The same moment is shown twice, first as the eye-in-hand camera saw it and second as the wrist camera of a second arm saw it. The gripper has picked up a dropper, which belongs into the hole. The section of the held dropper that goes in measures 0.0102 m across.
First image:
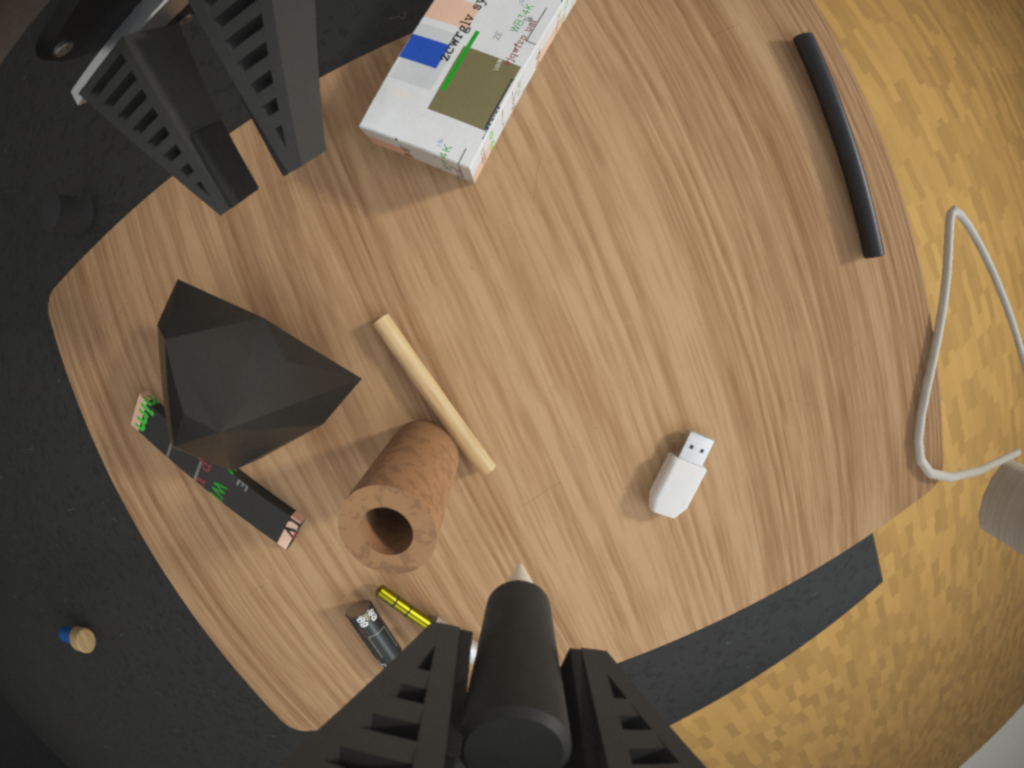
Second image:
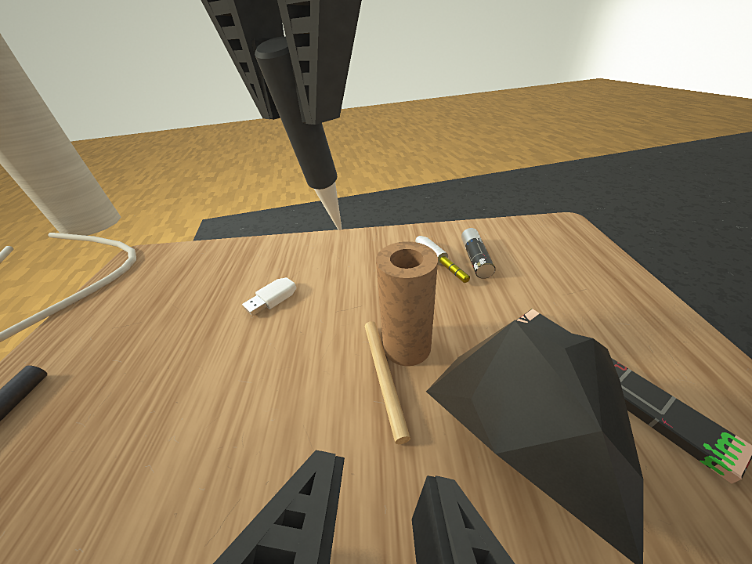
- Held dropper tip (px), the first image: (519, 567)
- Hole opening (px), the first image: (386, 531)
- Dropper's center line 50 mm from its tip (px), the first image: (517, 653)
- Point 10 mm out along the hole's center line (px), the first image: (377, 550)
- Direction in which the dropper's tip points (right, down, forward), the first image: [0.02, 0.10, 1.00]
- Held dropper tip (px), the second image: (339, 228)
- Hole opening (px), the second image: (406, 258)
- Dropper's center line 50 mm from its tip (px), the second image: (306, 133)
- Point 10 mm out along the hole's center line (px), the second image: (406, 239)
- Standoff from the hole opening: 7 mm
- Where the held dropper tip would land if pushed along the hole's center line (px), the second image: (341, 240)
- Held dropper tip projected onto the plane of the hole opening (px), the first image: (519, 554)
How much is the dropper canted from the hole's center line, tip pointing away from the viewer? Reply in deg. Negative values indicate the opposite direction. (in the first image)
16
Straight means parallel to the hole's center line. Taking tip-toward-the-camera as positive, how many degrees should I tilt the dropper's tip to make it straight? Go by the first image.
16 degrees
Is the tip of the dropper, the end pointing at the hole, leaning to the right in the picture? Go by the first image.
Yes
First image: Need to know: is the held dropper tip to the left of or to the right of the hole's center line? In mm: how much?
Right, 37 mm
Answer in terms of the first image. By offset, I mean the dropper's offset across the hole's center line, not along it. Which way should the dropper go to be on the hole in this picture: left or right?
left
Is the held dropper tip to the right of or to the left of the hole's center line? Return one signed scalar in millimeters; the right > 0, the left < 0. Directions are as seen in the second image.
-31
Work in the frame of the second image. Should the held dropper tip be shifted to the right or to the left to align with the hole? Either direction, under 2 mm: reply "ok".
Right
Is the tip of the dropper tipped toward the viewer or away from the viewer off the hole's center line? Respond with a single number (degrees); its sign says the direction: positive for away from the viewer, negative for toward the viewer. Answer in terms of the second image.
16
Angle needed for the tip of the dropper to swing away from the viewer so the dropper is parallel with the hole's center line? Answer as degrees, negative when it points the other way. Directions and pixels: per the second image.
-16
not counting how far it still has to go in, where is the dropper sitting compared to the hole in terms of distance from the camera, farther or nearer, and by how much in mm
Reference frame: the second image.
farther, 21 mm
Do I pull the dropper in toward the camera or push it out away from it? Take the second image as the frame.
Pull it in toward the camera, 21 mm.
